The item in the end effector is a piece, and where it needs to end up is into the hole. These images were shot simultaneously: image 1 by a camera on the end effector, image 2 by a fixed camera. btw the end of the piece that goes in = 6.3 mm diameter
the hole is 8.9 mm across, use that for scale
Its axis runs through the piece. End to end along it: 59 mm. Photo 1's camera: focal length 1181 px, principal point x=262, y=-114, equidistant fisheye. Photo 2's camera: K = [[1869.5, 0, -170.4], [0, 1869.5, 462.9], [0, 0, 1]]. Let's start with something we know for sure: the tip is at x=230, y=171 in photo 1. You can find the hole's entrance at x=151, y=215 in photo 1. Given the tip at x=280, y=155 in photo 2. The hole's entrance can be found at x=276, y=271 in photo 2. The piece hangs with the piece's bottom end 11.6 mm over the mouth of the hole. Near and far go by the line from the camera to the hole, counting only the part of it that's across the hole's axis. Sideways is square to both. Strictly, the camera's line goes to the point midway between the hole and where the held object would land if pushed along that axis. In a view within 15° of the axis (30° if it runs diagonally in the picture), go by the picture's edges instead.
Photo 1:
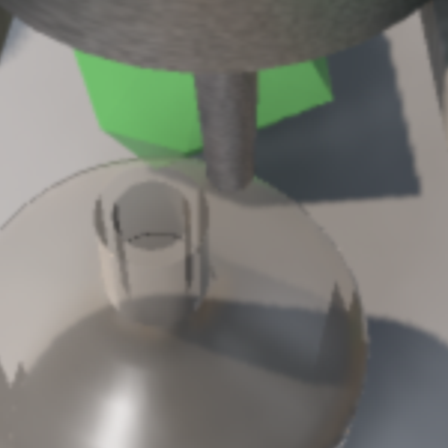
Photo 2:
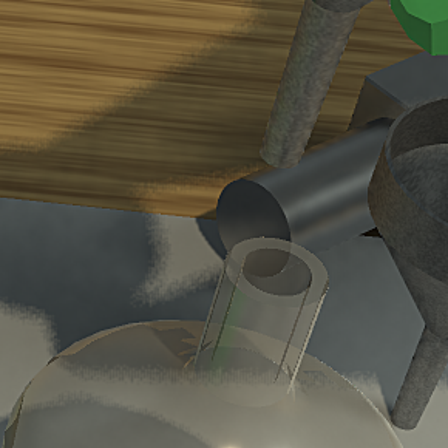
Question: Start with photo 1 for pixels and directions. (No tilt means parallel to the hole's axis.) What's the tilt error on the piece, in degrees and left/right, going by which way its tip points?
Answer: 2° right
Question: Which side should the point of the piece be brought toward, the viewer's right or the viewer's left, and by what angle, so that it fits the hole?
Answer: The viewer's left, 2°
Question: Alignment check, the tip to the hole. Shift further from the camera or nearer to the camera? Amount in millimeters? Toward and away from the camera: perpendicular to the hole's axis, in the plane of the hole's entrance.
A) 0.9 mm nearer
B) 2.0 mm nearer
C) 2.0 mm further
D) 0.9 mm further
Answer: D
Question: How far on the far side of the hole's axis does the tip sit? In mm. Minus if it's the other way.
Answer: -0.9
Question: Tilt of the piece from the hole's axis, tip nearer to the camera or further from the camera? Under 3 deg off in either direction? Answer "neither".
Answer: neither
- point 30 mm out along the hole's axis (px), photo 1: x=140, y=65
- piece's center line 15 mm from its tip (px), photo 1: x=226, y=93
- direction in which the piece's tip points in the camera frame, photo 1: [0.00, 0.69, 0.73]
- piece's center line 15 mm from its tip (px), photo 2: x=313, y=57
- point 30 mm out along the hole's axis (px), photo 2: x=343, y=74
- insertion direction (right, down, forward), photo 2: [-0.08, 0.67, 0.74]
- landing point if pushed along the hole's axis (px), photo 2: x=257, y=226
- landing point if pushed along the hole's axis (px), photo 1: x=228, y=221
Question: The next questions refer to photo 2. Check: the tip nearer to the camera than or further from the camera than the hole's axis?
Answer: further
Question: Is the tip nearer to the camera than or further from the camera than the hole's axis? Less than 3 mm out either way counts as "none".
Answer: further
